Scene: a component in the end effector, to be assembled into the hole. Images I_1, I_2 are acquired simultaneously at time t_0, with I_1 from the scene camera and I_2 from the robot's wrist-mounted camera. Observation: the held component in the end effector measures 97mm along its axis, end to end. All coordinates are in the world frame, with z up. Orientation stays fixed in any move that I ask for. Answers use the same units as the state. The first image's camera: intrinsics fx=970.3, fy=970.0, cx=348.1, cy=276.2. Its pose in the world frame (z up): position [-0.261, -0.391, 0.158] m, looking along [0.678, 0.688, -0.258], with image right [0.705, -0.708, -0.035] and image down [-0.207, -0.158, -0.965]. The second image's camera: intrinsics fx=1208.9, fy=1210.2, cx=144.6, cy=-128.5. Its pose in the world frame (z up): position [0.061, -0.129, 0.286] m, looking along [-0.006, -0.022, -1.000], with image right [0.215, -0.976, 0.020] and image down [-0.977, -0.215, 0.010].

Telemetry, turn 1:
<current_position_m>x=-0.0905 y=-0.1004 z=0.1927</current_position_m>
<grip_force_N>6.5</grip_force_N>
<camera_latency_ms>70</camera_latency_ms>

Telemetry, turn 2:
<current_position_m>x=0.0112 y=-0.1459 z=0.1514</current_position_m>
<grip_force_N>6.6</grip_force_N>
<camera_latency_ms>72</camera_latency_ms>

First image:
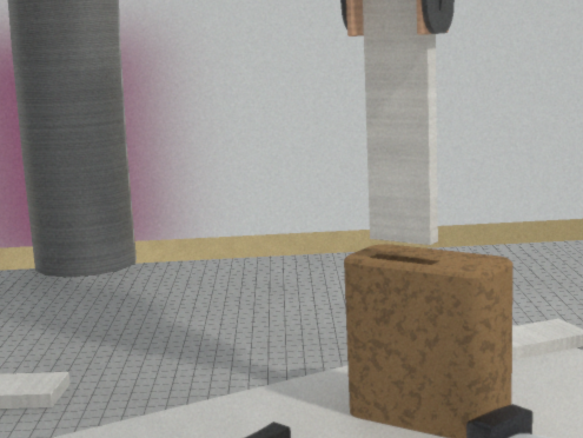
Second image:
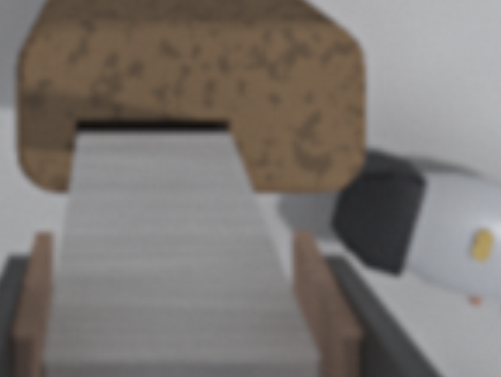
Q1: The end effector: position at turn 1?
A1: x=-0.0905 y=-0.1004 z=0.1927
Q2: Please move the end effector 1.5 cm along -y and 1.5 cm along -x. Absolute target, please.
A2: x=-0.0038 y=-0.1609 z=0.1514
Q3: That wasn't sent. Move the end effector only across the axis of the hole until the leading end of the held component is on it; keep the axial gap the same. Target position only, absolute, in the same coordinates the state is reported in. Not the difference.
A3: x=0.0112 y=-0.1459 z=0.1514
